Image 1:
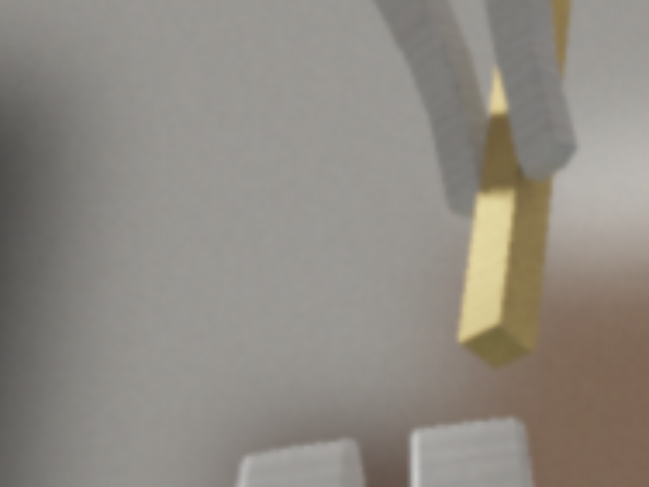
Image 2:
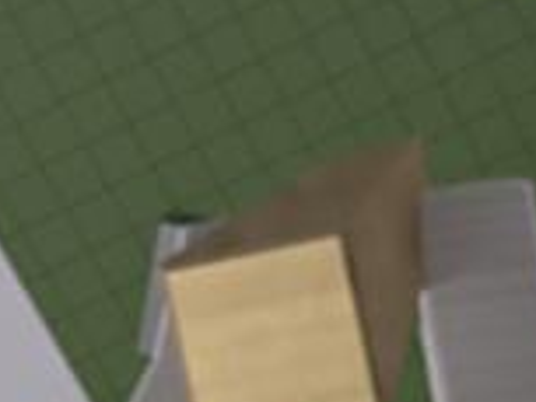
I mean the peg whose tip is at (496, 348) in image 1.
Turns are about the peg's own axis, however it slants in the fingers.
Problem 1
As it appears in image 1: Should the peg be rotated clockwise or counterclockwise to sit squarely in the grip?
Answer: Counterclockwise
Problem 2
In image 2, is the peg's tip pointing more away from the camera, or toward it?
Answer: Away
